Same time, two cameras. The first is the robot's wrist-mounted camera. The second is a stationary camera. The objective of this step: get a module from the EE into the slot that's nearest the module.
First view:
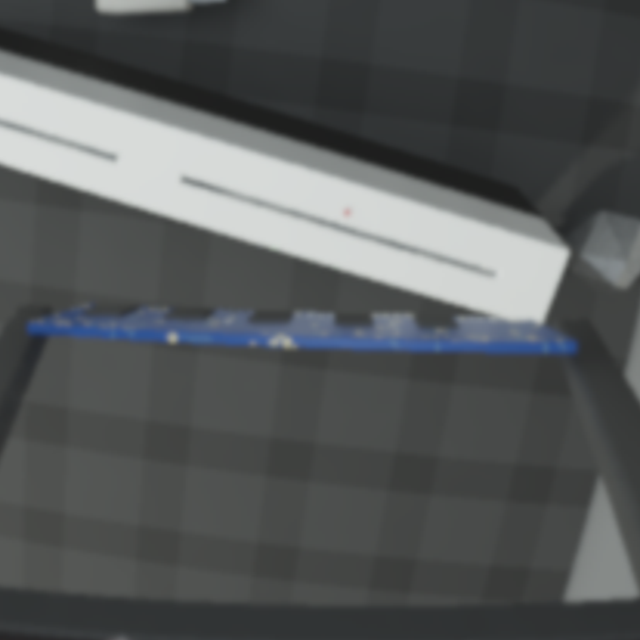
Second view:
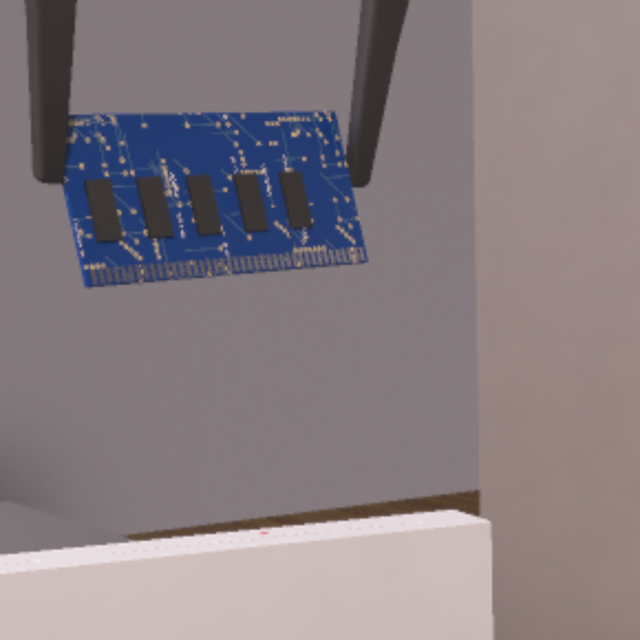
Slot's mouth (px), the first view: [341, 228]
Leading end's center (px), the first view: [309, 316]
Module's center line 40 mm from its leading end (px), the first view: [298, 341]
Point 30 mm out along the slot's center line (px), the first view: [344, 262]
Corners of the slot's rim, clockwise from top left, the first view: [188, 176], [493, 270], [490, 277], [186, 184]
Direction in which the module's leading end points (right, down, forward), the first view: [0.04, 0.03, 1.00]
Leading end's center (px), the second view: [235, 274]
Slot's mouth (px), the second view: [269, 536]
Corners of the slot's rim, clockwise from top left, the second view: [111, 551], [412, 520], [416, 522], [113, 553]
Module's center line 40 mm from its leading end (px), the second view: [200, 113]
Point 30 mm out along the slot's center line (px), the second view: [265, 418]
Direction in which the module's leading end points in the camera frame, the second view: [0.21, 0.98, 0.00]
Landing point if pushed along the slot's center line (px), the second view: [245, 540]
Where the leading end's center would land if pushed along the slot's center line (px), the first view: [312, 227]
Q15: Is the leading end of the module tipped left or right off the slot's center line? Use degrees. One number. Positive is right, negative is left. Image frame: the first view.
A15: 2
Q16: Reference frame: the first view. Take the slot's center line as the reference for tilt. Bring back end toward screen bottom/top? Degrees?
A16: Toward screen bottom, 14°
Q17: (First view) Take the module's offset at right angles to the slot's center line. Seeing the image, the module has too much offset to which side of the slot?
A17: The left
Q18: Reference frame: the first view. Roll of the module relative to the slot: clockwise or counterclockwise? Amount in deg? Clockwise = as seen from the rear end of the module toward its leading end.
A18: Counterclockwise, 16°
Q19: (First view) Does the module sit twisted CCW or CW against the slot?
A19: It sits twisted 16° CCW.
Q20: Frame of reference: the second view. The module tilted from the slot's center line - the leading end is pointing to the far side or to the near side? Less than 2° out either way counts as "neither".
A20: Near side
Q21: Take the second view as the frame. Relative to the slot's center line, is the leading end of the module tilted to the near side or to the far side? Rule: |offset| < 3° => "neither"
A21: Near side
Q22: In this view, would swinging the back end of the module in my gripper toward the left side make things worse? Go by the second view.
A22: Yes
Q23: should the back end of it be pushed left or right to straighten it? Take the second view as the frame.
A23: right
